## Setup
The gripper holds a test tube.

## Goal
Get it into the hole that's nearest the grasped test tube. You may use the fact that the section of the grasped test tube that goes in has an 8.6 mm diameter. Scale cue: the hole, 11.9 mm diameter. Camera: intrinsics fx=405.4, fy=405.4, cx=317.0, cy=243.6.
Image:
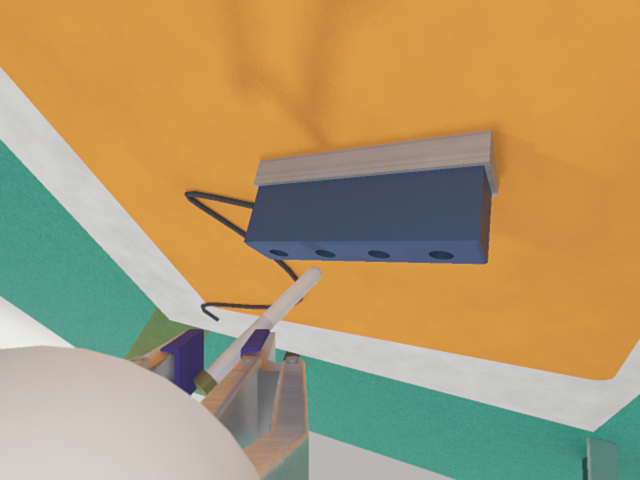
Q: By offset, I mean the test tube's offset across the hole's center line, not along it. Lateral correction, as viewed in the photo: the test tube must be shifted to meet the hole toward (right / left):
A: Right
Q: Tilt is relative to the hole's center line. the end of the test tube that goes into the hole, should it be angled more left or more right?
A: left
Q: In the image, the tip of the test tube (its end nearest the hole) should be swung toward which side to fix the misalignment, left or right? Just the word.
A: left
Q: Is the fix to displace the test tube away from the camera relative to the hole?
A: Yes
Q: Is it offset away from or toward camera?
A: Toward
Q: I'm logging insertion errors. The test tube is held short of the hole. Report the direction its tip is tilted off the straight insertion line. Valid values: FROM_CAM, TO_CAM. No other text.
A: FROM_CAM
